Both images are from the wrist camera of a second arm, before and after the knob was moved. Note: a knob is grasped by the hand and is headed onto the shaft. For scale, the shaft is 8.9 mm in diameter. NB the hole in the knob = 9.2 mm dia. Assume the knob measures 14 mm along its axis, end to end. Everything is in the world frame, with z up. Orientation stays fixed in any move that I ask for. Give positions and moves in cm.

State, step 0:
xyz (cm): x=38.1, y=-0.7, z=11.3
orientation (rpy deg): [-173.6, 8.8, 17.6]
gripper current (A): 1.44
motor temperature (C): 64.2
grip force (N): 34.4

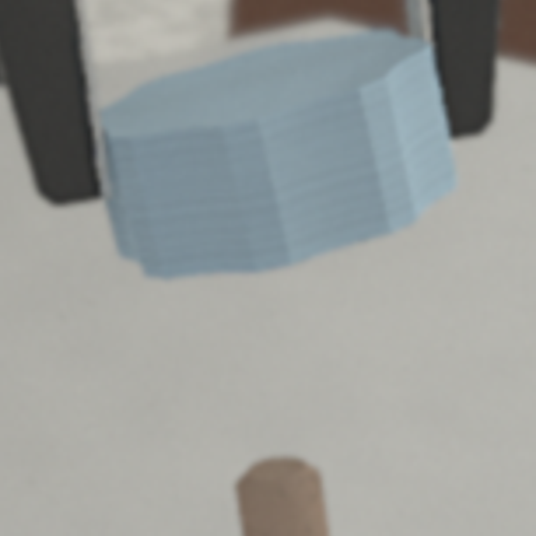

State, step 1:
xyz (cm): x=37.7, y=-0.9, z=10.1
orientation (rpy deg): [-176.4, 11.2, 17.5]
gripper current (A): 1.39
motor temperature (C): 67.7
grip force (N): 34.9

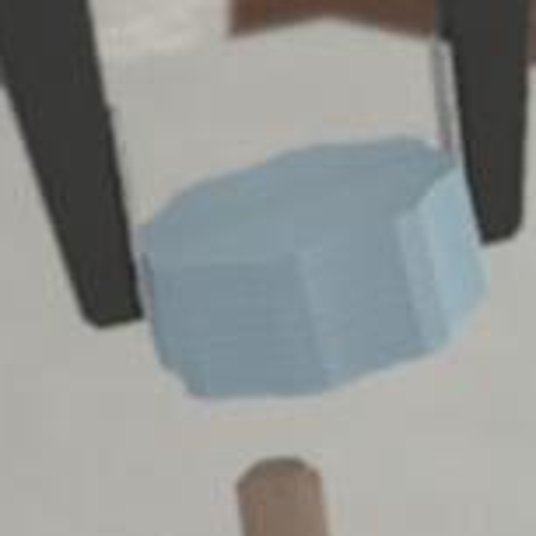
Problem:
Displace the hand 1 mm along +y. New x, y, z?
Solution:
x=37.7, y=-0.8, z=10.1
